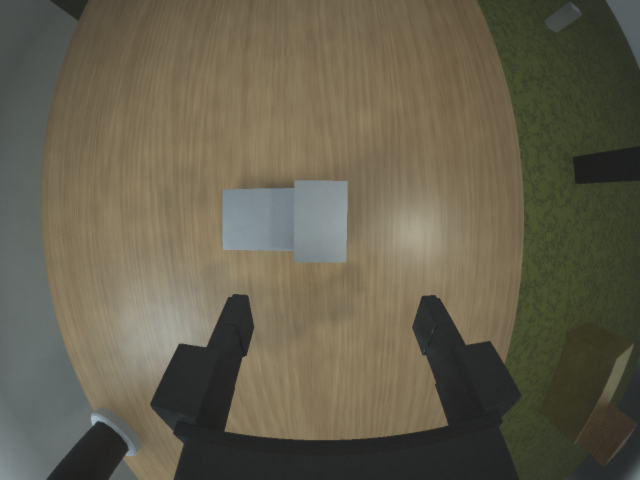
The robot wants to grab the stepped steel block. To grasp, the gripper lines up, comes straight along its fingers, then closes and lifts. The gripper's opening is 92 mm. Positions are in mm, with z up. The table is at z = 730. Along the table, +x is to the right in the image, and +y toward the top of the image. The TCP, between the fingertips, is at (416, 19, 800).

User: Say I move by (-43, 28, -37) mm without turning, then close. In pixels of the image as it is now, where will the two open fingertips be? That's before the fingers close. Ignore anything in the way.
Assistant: (204, 251) and (336, 254)

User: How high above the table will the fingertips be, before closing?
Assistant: 32 mm

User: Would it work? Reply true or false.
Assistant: false

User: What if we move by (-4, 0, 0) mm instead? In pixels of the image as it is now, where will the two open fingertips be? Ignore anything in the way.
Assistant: (245, 311) and (410, 312)

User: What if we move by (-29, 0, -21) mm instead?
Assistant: (217, 297) and (360, 302)

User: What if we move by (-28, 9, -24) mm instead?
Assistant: (218, 282) and (361, 287)
